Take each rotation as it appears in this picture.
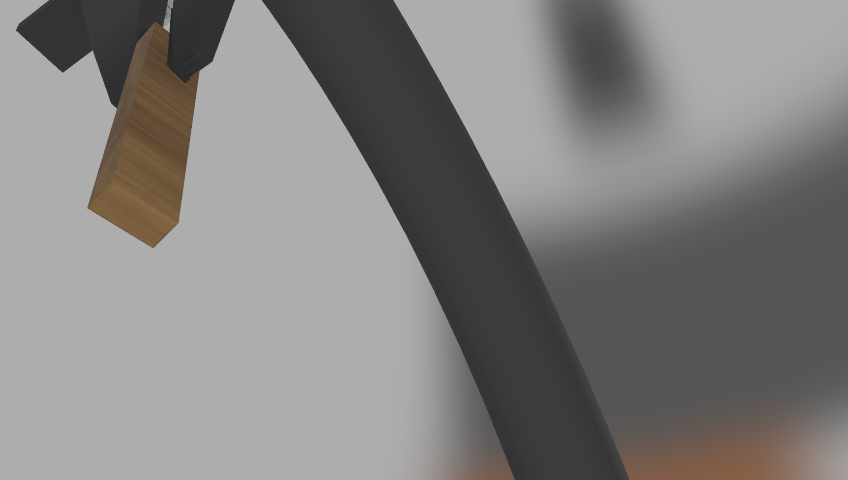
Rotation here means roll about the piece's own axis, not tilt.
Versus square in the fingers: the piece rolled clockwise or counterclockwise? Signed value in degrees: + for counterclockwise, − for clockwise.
11

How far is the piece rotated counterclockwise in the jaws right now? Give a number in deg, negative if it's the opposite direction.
11
